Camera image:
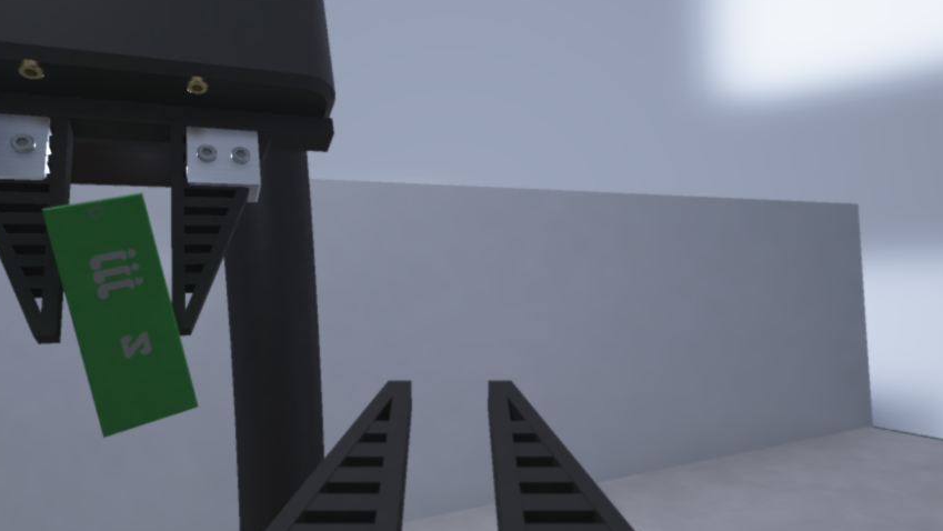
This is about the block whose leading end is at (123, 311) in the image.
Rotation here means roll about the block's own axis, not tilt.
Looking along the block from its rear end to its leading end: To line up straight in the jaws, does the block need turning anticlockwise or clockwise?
Anticlockwise

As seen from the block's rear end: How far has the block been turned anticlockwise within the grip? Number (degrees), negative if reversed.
-12.8

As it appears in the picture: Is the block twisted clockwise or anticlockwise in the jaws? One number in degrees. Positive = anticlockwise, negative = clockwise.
12.8

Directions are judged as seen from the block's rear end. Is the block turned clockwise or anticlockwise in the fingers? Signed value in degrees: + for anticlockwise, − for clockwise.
-12.8
